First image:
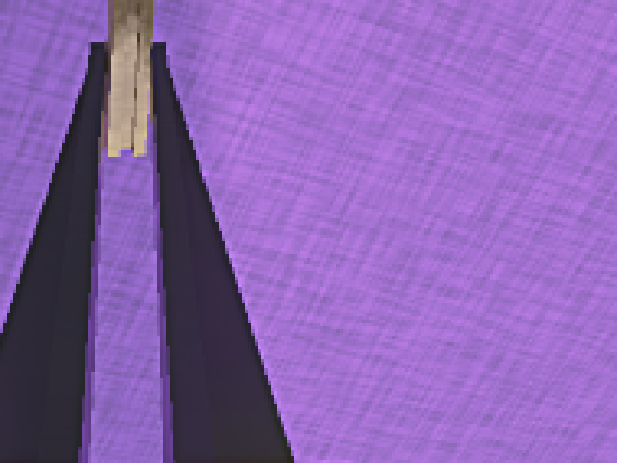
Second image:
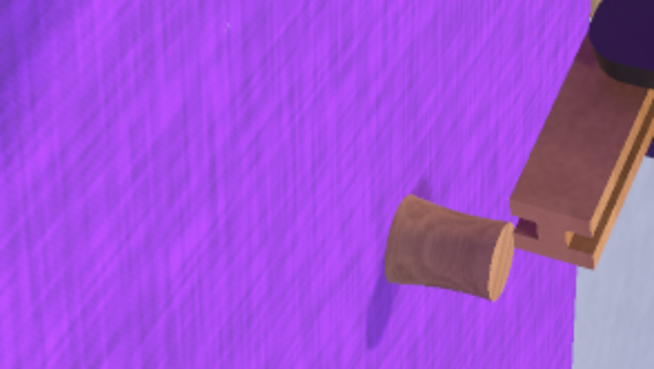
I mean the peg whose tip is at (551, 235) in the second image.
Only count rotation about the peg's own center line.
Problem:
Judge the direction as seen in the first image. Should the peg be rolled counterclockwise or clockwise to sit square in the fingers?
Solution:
Clockwise
